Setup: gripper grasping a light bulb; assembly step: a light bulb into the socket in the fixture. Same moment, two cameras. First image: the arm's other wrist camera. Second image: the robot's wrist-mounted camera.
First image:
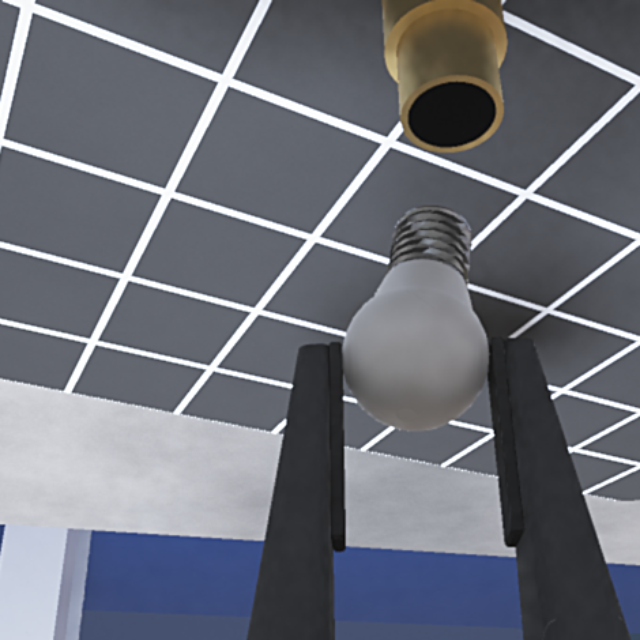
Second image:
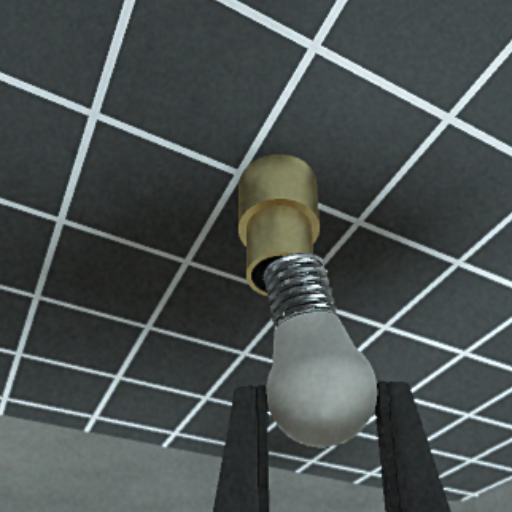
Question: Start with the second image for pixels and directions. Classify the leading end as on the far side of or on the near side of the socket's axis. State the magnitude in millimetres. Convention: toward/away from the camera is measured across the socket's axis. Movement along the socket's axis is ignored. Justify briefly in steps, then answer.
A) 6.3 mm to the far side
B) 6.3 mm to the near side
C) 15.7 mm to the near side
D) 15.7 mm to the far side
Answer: The second image: leading end at [293, 269], socket at [280, 275]
The first image: leading end at [433, 234], socket at [451, 116]
Let g be the gap along the axis, d the offset away from the second image's camera, and s the offset to the right in the second image
s ≈ 3.1 mm
In the second image it looks -1.3 mm out along the axis: 0.76 g + 0.65 d - 0.01 s = -1.3
In the first image it looks 19.1 mm out along the axis: 0.71 g - 0.7 d - 0.09 s = 19.1
Solving: g = 11.8 mm, d = -15.7 mm
=> C
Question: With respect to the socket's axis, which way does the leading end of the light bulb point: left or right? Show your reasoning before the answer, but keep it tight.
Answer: Leading end at [293, 269]
30 mm back along its center line: [322, 397]
If it were straight, that would be at [298, 388]
The difference has a component of 24.8 px right
At about 4.99 px/mm, that's 24.8 / 4.99 = 5.0 mm
Its tail end leans asin(5.0 / 30) = 10° that way, so its leading end points left
=> left
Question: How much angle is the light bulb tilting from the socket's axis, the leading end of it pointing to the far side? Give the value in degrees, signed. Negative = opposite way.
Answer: -11
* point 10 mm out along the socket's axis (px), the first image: [456, 162]
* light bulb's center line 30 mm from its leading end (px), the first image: [414, 364]
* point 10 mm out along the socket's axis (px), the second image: [281, 308]
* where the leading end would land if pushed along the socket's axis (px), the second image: [291, 228]
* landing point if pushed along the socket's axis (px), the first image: [429, 182]
